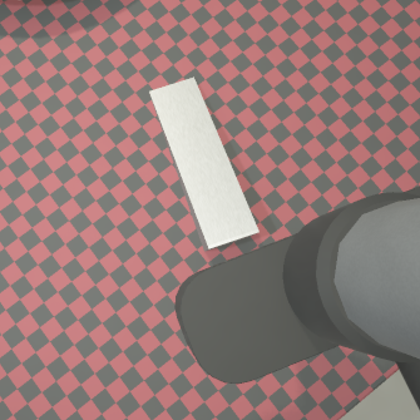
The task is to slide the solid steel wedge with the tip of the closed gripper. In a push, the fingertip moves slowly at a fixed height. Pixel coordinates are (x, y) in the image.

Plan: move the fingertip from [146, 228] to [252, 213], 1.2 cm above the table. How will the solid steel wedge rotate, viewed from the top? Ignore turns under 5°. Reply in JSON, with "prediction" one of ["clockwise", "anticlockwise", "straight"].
{"prediction": "anticlockwise"}
